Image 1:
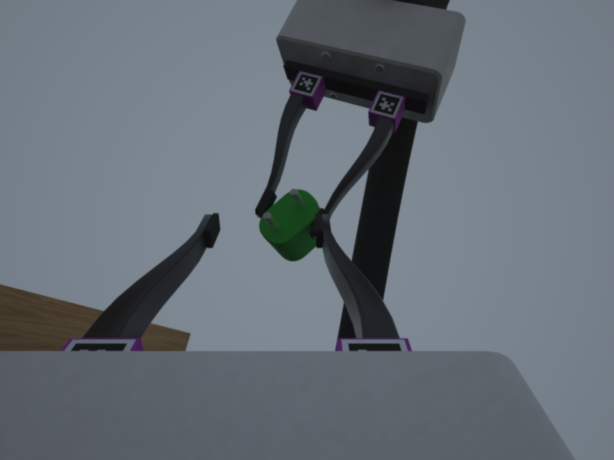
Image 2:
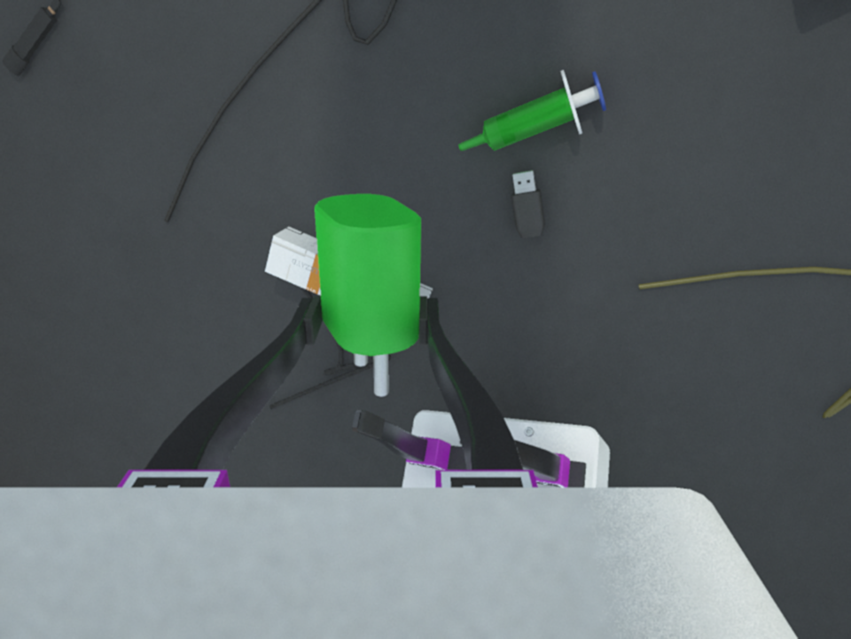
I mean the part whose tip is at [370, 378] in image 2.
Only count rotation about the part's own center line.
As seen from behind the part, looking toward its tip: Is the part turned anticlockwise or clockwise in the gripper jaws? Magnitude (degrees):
25° anticlockwise
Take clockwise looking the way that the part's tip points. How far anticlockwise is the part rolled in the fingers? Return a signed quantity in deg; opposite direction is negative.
+25
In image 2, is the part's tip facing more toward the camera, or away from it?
Away
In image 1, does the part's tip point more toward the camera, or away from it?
Toward
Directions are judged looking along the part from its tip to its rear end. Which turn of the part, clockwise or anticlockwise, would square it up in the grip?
Anticlockwise
